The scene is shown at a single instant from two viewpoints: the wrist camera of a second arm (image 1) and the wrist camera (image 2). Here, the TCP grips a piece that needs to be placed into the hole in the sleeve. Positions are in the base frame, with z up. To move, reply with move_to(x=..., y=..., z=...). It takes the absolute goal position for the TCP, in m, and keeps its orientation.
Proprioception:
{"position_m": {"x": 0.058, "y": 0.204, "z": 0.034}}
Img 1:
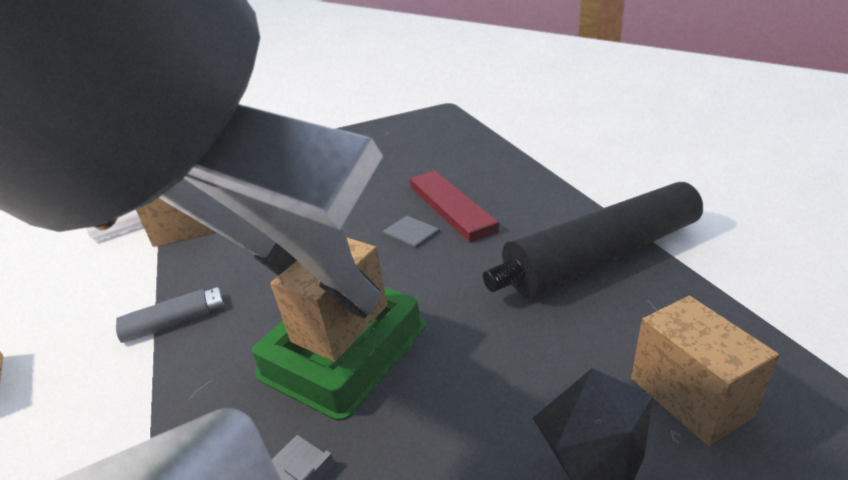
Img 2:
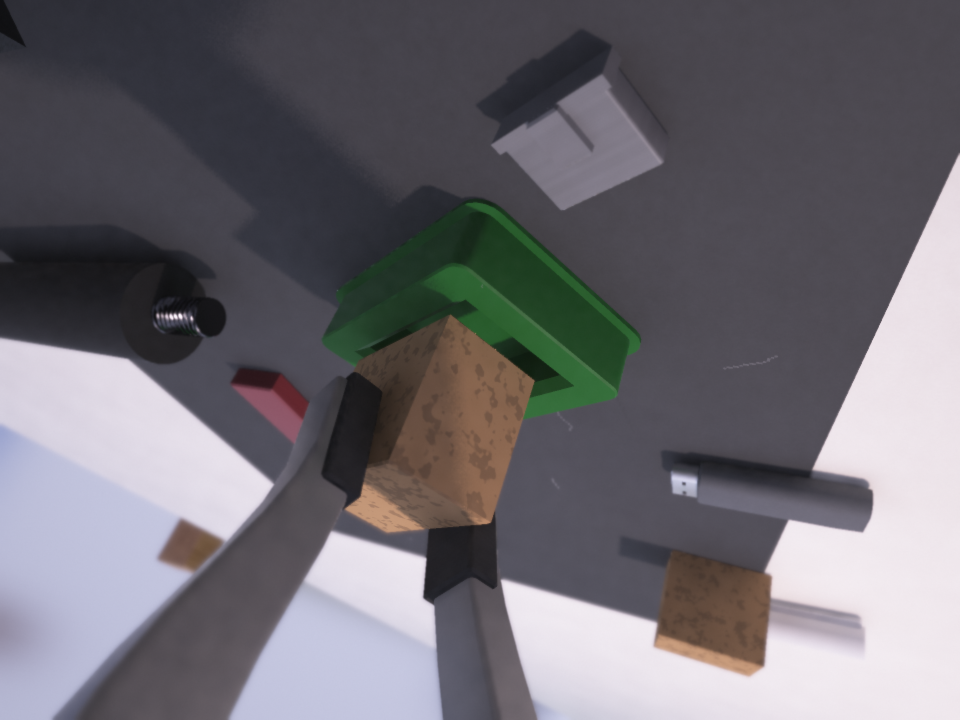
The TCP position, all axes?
{"x": 0.058, "y": 0.204, "z": 0.034}

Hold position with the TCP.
move_to(x=0.058, y=0.204, z=0.034)
